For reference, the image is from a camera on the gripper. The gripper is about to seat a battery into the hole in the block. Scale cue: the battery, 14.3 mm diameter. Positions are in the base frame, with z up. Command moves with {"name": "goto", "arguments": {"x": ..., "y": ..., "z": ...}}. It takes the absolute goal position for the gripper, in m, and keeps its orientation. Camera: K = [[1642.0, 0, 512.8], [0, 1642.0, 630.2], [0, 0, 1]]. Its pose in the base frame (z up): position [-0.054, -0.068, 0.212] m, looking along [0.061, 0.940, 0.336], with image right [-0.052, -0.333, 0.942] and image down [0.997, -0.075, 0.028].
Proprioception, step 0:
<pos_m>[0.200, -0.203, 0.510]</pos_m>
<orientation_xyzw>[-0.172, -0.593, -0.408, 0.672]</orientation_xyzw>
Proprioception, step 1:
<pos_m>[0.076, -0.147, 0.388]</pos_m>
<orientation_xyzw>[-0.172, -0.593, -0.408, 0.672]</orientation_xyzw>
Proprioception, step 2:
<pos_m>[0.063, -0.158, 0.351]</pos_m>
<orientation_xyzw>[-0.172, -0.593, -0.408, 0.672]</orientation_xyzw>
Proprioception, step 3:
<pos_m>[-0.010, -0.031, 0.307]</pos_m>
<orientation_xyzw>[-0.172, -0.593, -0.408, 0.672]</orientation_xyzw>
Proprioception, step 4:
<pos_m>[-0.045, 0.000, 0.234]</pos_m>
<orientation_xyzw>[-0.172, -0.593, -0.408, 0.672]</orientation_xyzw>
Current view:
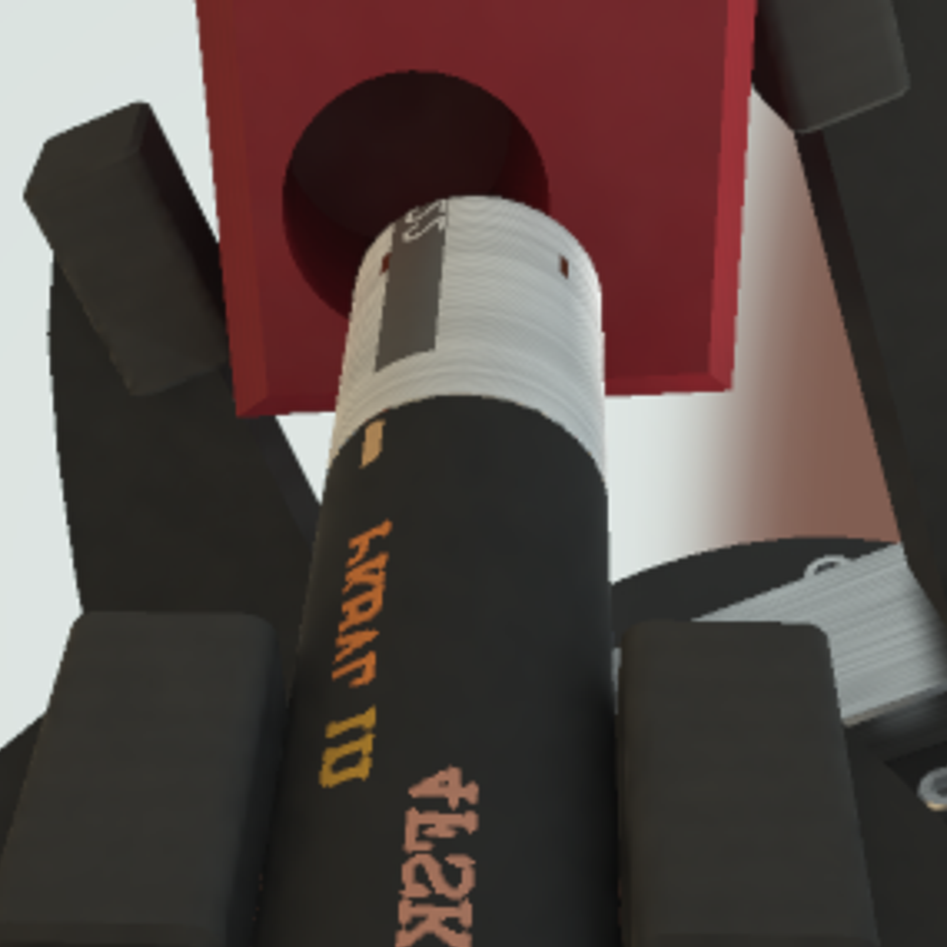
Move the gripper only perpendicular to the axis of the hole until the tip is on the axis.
{"name": "goto", "arguments": {"x": -0.047, "y": 0.000, "z": 0.231}}

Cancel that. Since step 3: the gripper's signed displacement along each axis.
[-0.035, 0.031, -0.073]
